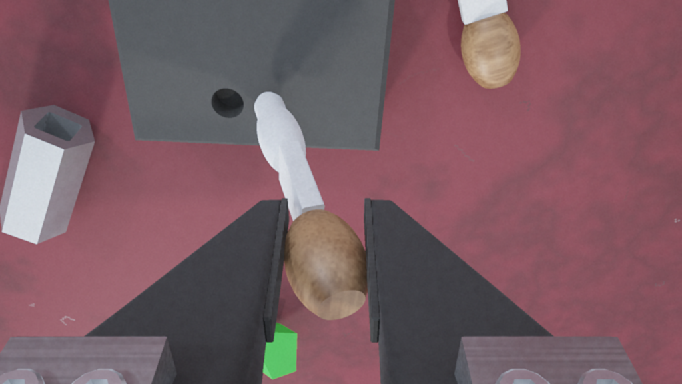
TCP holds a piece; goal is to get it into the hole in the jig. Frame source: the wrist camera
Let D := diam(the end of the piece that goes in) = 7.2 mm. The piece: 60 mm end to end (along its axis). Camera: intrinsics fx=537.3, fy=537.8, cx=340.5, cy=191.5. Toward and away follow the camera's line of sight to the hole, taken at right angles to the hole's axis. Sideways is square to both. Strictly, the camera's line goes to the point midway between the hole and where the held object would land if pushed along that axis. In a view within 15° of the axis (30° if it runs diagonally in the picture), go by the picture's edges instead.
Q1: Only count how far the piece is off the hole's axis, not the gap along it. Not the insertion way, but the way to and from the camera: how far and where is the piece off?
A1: 6.2 mm too close to the camera
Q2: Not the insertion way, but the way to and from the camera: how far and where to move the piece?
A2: 6.2 mm farther from the camera
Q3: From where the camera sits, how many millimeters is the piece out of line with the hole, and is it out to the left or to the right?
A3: 9.0 mm, to the right
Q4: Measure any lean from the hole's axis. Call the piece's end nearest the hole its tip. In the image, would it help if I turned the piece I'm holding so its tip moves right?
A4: Yes
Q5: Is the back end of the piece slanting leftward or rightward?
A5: It slants rightward.
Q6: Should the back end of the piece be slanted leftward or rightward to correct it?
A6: It should be slanted leftward.
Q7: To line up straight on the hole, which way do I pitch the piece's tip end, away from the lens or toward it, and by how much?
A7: Away from the lens, 4.8°
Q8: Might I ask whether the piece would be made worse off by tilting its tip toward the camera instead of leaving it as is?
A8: Yes
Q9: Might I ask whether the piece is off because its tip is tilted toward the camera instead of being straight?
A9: Yes
